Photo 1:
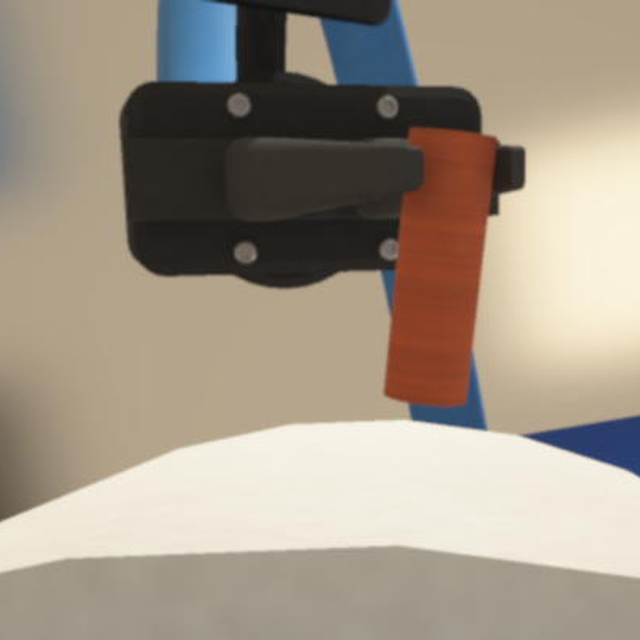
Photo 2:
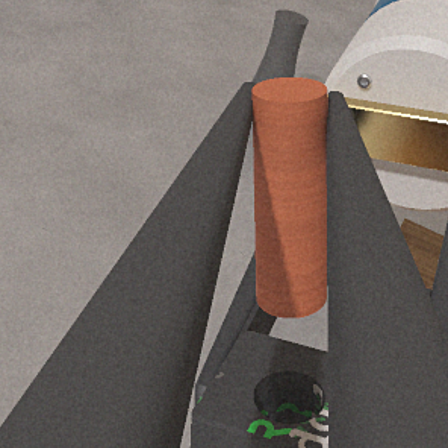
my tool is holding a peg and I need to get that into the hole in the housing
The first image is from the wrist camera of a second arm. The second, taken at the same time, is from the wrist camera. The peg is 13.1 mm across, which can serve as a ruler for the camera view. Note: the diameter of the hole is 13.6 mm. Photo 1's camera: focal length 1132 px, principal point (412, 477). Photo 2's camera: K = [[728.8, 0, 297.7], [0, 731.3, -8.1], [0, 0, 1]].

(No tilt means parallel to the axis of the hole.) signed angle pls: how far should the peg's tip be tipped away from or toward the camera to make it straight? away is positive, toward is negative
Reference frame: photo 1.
+2°

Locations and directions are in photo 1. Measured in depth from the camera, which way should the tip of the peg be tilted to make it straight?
Away from the camera

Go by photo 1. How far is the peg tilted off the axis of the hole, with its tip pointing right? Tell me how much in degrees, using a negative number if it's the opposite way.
-3

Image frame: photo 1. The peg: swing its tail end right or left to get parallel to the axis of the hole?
Left

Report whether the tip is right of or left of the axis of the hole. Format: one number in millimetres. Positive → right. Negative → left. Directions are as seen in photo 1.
+1.2

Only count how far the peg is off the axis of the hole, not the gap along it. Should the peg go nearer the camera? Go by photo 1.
No

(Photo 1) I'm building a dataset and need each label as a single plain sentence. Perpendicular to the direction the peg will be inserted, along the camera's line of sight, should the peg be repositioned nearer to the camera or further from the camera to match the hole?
It should be repositioned further from the camera.

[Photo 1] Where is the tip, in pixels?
(424, 397)

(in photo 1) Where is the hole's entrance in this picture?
(411, 514)

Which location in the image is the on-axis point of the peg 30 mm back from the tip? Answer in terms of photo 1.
(446, 201)

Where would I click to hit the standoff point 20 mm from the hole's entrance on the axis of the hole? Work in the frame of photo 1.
(417, 393)

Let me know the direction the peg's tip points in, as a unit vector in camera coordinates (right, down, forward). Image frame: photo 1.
[-0.10, 0.96, 0.24]

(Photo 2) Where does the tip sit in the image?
(291, 295)

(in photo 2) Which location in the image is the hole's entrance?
(289, 396)

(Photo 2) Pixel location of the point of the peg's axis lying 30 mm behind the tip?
(290, 142)

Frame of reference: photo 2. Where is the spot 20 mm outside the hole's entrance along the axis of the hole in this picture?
(295, 299)

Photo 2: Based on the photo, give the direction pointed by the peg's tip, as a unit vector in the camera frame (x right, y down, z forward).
[0.01, 0.98, 0.20]

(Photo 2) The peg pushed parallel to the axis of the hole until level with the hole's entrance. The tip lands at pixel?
(285, 389)

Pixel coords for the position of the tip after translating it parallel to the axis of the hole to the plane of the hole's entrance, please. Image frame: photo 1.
(418, 517)

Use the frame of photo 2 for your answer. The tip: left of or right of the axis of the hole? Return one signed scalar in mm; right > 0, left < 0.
-0.8

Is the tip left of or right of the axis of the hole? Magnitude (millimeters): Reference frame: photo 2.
Left, 0.8 mm
